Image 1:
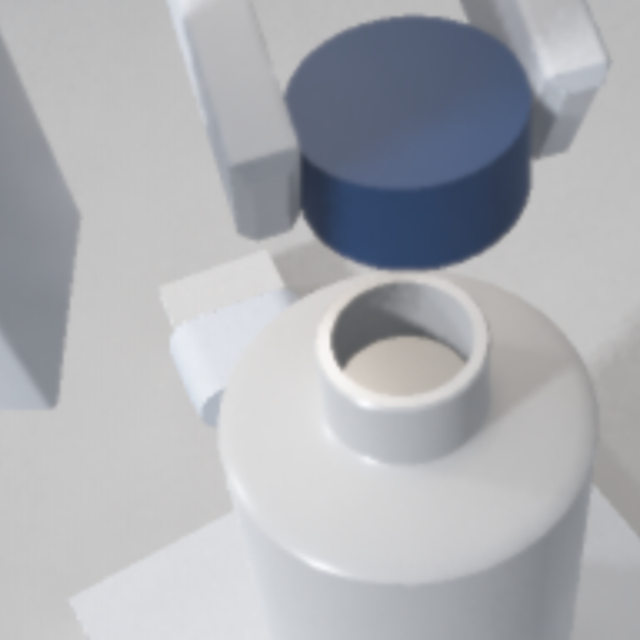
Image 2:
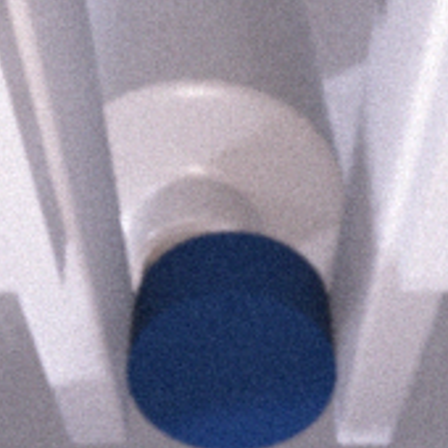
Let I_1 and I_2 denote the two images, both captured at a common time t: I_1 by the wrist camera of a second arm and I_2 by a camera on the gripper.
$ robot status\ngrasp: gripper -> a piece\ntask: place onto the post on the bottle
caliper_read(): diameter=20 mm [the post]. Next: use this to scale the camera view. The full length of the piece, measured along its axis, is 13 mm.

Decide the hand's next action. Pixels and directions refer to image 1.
Shift the piece 2.2 mm left and 7.5 mm closer to the camera. Then slide it straight on.

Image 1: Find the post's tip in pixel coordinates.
(402, 337)

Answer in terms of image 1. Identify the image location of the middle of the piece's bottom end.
(414, 183)

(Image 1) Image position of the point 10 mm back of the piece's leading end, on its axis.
(408, 117)

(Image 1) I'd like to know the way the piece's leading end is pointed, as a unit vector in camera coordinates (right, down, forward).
[0.04, 0.60, 0.80]

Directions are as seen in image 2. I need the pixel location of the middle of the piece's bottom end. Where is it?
(231, 312)

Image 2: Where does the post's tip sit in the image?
(198, 278)

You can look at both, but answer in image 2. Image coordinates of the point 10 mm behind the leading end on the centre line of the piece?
(231, 362)

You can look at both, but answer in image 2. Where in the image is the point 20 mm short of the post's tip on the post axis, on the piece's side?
(200, 367)

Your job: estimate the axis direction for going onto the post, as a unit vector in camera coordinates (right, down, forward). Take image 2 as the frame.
[-0.03, -0.64, 0.76]

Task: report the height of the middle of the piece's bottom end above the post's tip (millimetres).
17.1

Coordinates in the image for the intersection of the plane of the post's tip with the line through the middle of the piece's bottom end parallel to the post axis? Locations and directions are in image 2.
(227, 238)

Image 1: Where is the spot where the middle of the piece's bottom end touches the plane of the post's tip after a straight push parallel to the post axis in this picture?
(418, 285)

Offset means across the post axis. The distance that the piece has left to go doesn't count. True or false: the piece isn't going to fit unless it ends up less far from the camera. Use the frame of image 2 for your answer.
False

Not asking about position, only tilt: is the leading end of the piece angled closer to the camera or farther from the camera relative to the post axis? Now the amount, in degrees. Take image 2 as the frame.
1° closer
